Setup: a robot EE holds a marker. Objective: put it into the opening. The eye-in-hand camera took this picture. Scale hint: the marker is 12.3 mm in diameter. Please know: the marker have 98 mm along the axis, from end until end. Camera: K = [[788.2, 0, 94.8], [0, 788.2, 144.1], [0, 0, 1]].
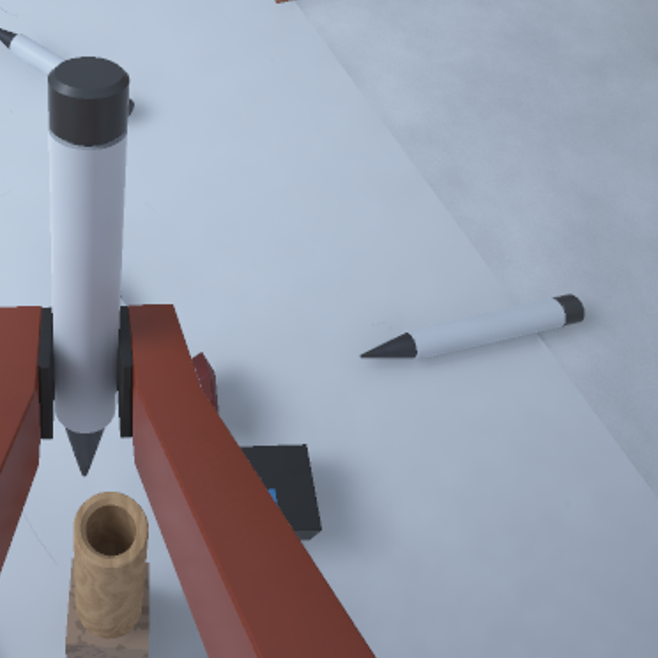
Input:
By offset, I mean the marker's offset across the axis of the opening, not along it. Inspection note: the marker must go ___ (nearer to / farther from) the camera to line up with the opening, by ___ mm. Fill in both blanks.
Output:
Farther from, 6 mm

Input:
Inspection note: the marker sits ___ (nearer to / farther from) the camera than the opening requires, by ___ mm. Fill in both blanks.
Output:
Nearer to, 6 mm

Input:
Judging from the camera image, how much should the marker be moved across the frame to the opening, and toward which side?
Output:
6 mm toward the right

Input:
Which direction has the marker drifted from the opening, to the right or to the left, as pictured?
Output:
It has drifted to the left.

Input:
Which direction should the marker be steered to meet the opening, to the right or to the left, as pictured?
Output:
It should be steered to the right.

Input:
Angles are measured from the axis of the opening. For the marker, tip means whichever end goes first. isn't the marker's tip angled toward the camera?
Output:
yes

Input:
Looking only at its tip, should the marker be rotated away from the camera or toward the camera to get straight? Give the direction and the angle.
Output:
Away from the camera, 5.9°

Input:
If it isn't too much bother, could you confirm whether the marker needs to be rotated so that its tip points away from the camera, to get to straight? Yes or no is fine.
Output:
Yes
